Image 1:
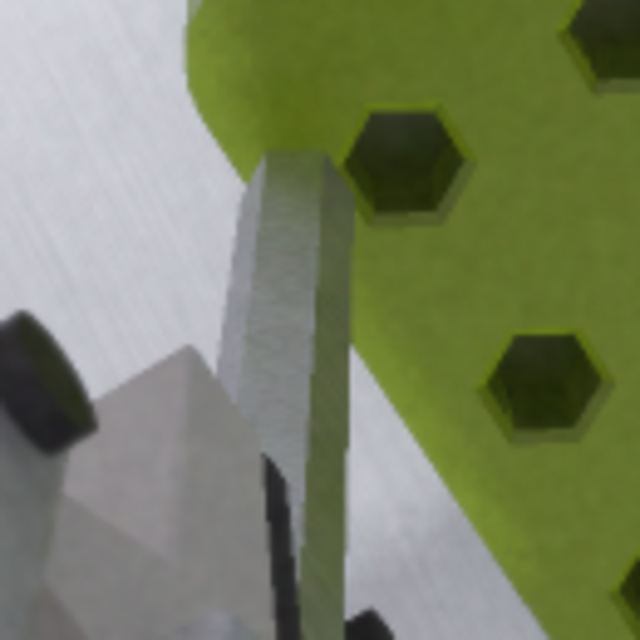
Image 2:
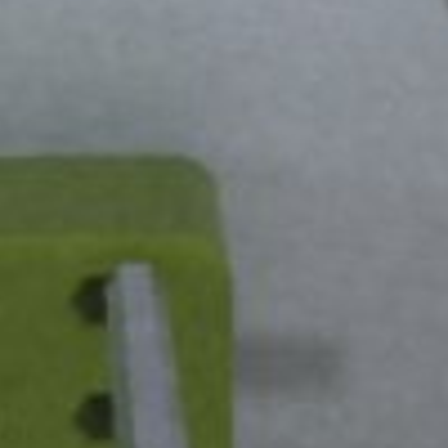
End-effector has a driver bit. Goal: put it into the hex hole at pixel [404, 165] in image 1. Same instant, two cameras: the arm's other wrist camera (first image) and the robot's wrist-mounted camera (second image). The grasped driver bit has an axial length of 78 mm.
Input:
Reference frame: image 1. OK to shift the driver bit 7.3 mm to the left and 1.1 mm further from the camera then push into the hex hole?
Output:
Not yet. That move goes the wrong way. Swing the driver bit's tail end 2 deg to the right, pivoting on its leading end. Move the driver bit 7.3 mm to the right and 1.1 mm further from the camera. Then slide it straight in.
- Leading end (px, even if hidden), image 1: (297, 196)
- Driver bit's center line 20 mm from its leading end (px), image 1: (289, 297)
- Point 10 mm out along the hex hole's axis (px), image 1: (411, 212)
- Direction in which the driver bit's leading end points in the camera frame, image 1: [-0.03, -0.43, 0.90]
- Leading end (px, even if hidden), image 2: (134, 286)
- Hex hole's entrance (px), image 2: (103, 303)
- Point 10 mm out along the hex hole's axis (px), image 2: (102, 339)
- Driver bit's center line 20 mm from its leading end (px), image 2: (142, 358)
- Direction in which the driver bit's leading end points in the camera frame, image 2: [-0.05, -0.26, 0.96]
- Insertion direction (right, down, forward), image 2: [-0.02, -0.28, 0.96]
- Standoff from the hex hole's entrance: 7.5 mm
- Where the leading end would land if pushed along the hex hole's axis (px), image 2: (133, 261)
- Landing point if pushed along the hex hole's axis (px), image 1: (295, 161)

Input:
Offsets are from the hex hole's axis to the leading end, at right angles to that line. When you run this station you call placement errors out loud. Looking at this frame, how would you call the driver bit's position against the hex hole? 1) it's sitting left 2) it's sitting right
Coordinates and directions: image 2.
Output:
2

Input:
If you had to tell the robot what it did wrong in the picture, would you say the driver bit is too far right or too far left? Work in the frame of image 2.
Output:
I'd say it's too far right.
